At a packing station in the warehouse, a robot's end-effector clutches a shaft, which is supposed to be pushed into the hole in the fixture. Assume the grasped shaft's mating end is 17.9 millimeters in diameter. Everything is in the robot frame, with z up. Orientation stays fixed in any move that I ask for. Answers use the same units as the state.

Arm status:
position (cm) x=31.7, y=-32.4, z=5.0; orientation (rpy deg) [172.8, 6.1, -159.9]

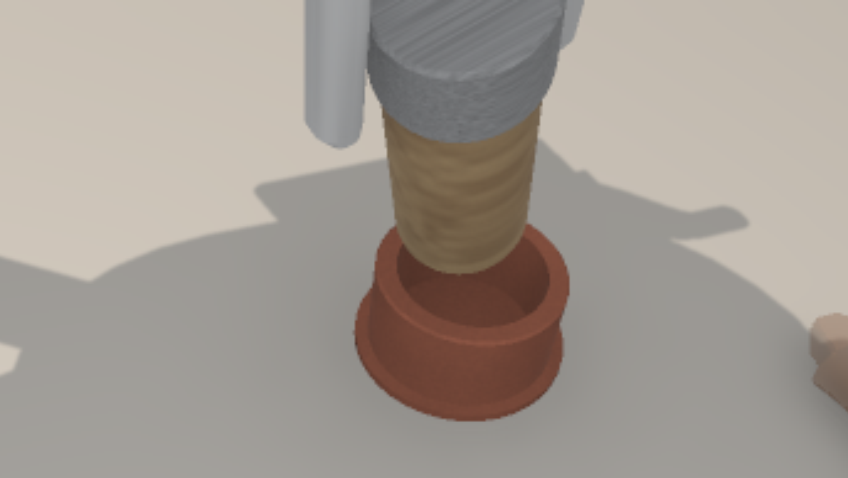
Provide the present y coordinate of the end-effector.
-32.4
